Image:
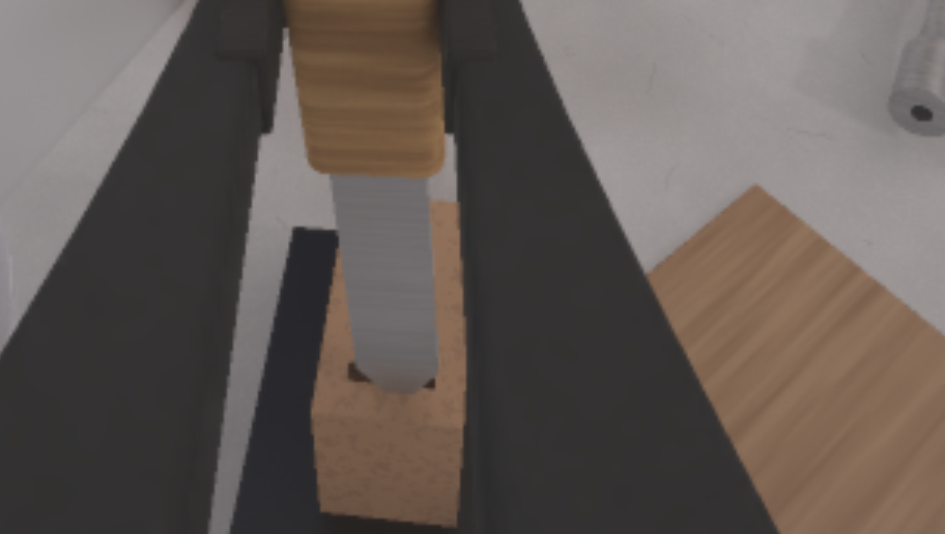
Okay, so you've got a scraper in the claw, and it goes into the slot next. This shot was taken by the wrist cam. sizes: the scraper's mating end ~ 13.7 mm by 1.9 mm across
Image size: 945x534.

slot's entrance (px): [391, 375]
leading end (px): [400, 390]
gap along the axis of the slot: 0.6 mm
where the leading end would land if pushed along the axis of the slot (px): [400, 392]
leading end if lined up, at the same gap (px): [391, 373]
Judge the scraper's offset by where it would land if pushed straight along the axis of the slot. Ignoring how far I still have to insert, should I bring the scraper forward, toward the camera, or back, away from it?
I should bring it back.
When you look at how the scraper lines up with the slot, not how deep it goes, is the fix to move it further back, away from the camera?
Yes
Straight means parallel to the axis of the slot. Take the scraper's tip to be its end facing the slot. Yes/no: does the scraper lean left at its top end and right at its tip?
yes
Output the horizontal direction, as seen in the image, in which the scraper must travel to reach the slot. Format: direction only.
left
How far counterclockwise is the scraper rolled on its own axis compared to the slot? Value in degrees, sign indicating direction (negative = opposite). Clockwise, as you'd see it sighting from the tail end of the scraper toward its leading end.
0
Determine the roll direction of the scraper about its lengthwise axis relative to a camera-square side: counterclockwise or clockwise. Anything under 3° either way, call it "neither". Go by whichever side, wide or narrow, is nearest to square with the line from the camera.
clockwise
